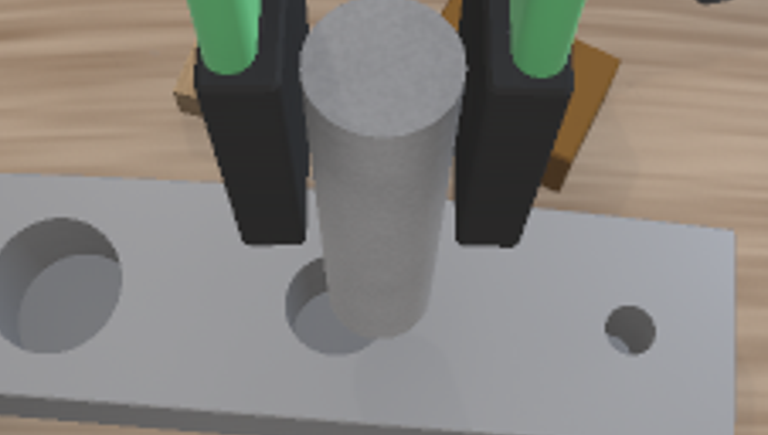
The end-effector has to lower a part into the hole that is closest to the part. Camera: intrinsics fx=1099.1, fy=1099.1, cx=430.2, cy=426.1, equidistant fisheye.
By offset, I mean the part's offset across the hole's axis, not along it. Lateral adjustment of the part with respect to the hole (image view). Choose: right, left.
Left
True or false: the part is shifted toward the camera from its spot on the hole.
True
